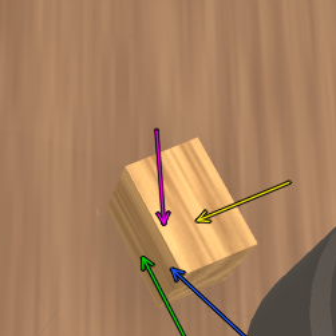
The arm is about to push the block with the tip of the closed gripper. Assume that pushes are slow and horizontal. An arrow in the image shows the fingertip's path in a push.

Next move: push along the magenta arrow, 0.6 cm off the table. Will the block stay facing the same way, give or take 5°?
Yes
